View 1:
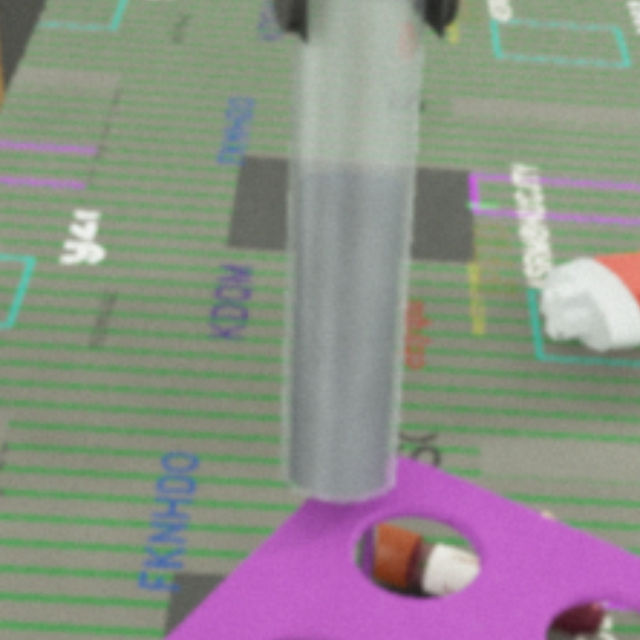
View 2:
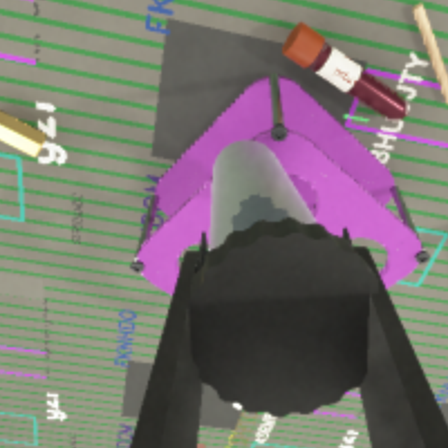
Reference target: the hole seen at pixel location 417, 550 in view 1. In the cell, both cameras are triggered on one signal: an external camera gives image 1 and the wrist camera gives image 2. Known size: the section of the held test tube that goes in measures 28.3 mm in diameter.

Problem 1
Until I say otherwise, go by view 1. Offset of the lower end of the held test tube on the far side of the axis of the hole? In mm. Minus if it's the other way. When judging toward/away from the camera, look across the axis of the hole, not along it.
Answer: 15.1
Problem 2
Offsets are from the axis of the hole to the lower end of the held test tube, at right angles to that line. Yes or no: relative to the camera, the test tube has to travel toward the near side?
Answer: Yes
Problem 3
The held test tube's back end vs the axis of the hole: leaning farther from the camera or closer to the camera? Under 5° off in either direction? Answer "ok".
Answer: farther
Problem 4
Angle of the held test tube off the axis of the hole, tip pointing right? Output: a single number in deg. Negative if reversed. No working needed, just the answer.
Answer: 2
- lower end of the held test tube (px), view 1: x=337, y=483
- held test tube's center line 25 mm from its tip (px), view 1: x=342, y=386
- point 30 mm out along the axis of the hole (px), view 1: x=428, y=455
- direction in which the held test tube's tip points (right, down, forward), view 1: [-0.05, 0.92, 0.39]
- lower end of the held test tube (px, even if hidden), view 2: x=246, y=173
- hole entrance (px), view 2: x=282, y=204
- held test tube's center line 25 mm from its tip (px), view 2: x=250, y=186
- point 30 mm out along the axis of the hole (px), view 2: x=286, y=247
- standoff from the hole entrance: 5.8 mm
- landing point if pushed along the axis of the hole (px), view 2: x=246, y=166
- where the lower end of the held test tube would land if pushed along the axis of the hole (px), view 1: x=336, y=501
